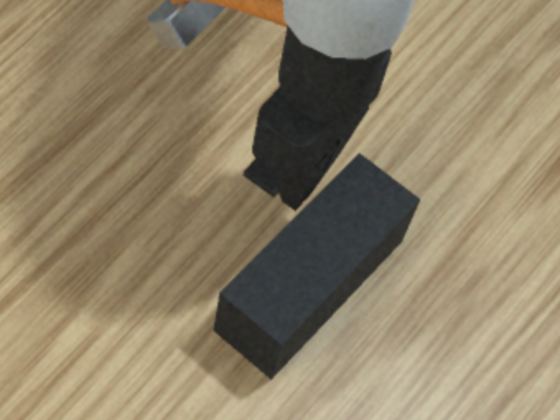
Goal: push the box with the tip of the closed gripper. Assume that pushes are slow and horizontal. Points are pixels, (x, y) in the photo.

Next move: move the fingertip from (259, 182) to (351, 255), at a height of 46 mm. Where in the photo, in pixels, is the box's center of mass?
(315, 266)

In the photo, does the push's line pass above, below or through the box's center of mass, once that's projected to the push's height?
Above it

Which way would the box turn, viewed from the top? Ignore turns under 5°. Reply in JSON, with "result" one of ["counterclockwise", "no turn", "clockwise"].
{"result": "clockwise"}
